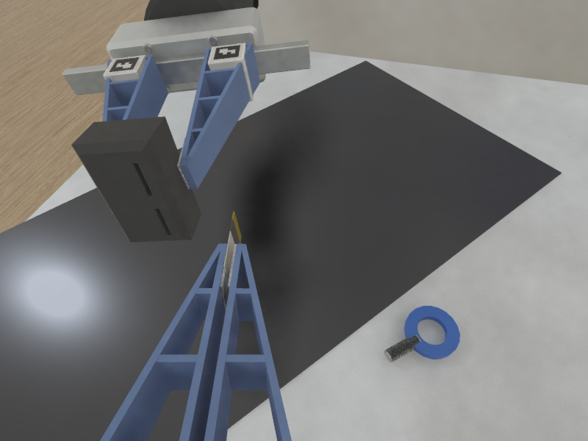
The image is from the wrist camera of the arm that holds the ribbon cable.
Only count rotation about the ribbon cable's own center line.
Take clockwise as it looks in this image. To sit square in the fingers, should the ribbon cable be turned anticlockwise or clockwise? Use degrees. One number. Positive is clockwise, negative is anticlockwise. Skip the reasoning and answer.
+7
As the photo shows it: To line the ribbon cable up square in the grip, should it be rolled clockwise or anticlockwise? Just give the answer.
clockwise
